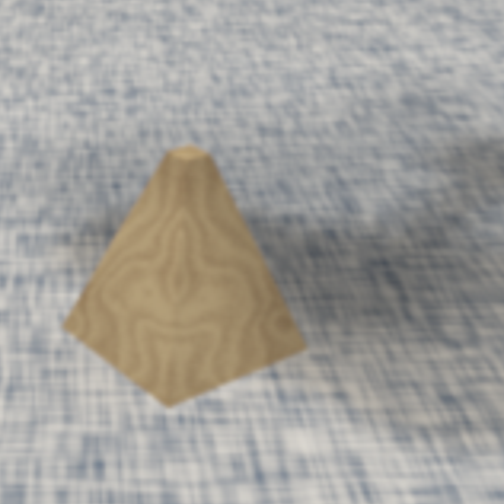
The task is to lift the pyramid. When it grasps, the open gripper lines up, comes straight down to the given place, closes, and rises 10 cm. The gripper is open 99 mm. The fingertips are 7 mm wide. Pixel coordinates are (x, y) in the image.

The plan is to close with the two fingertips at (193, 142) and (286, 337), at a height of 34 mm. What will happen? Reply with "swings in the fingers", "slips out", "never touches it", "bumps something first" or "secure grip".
slips out
